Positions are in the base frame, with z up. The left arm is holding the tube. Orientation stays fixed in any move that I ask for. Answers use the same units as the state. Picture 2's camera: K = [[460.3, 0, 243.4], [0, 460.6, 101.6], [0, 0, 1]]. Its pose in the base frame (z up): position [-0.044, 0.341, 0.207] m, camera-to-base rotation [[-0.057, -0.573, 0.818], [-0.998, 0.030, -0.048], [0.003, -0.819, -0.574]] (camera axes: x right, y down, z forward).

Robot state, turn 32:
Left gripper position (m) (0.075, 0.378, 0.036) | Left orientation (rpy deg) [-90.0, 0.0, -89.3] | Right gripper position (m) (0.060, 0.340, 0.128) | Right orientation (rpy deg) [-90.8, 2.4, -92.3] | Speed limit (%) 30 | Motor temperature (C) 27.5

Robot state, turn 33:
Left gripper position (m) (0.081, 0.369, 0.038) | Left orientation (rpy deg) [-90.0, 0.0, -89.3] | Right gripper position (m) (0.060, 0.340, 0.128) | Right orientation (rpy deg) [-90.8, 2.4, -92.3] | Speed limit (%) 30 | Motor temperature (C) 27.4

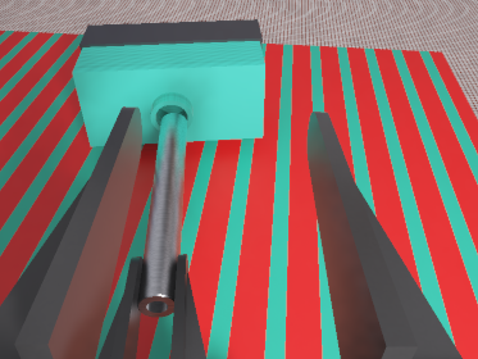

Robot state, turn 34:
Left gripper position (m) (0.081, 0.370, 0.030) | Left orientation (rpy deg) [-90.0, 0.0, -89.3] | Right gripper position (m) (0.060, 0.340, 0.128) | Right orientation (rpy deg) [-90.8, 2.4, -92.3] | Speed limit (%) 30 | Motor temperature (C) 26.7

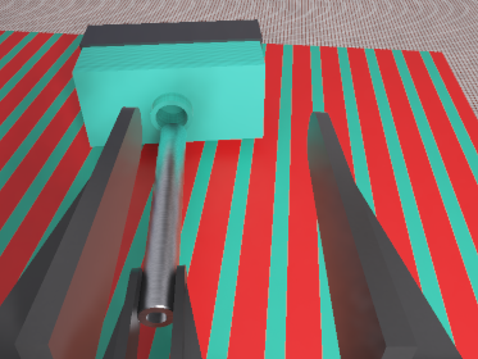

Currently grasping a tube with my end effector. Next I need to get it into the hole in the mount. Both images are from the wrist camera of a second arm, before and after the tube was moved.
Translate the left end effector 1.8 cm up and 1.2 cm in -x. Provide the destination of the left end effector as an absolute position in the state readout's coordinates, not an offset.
(0.069, 0.370, 0.048)
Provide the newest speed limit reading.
30%
